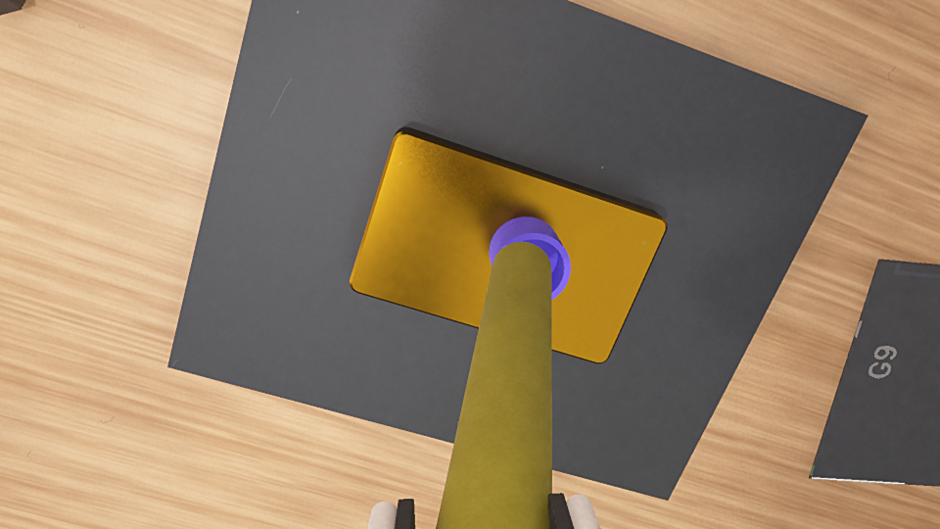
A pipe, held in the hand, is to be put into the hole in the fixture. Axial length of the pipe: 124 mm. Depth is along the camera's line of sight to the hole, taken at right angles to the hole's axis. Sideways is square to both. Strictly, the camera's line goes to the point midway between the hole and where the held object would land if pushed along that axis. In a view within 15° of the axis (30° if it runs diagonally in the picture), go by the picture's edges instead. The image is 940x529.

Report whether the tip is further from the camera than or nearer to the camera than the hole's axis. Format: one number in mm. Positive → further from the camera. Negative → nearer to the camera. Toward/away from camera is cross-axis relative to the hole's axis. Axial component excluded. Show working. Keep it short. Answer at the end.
Tip at (521,269), hole at (532,270)
Gap along the axis ≈ 8.2 mm
Pushed straight in, it lands at (518,259)
Its miss has a component of 14.9 px nearer to the camera
Scale that way ≈ 3.33 px/mm
Offset = 14.9 / 3.33 = 4.5 mm
Answer: -4.5
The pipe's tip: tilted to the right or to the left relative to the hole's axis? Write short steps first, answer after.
Tip at (521,269)
50 mm back along its center line: (512,361)
If it were straight, that would be at (552,354)
The difference has a component of 40.2 px to the left
At about 4.99 px/mm, that's 40.2 / 4.99 = 8.1 mm
Its tail end leans asin(8.1 / 50) = 9° that way, so its tip points to the right
Answer: right
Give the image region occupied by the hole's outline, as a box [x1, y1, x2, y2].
[500, 239, 564, 299]
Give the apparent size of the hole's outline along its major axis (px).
65 px
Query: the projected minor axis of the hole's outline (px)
60 px
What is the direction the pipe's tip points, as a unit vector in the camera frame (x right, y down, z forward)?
[0.11, -0.36, 0.93]
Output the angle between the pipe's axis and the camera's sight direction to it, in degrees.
22 deg
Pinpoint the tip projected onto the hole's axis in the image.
(536,280)
